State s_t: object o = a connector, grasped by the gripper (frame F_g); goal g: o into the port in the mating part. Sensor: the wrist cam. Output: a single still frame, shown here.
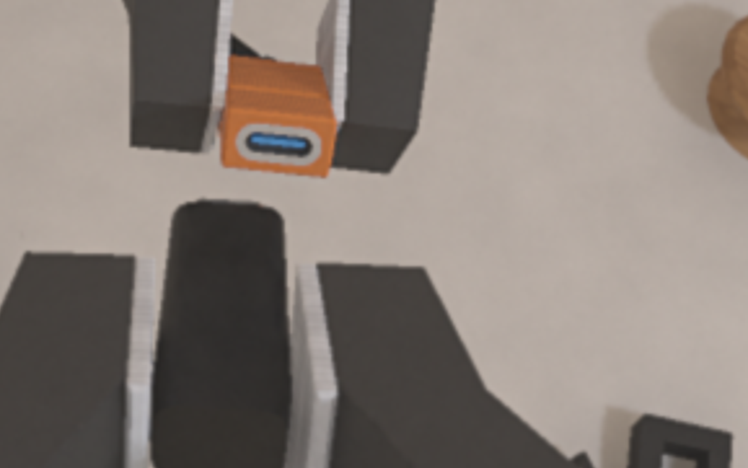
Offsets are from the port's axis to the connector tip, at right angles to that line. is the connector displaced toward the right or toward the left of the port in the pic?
toward the left
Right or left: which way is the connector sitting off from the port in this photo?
left
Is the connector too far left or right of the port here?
left
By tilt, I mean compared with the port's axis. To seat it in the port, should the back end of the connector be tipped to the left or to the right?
right
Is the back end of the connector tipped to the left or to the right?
left
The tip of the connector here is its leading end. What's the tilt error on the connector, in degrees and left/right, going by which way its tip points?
2° right
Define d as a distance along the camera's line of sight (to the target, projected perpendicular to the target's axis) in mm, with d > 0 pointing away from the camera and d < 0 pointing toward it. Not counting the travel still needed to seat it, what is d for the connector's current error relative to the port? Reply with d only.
-1.3
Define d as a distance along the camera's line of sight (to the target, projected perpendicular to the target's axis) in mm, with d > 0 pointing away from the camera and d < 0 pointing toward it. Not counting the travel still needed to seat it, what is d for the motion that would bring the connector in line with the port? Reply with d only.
1.3
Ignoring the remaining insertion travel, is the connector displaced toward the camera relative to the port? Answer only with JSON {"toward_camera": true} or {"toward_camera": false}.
{"toward_camera": true}
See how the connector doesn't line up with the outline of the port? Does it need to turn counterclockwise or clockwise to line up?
clockwise
